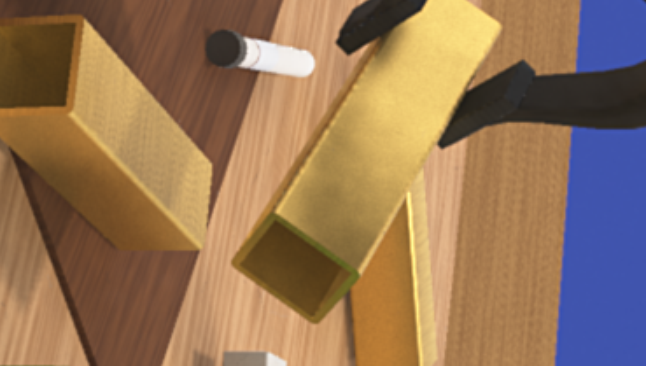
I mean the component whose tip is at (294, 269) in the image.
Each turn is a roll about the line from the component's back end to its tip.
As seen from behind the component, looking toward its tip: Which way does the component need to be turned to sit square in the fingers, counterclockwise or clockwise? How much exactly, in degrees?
15.0° counterclockwise
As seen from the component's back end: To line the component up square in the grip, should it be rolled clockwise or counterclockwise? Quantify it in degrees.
15.0° counterclockwise
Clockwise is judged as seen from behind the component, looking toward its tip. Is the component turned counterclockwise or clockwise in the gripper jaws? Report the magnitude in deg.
15.0° clockwise
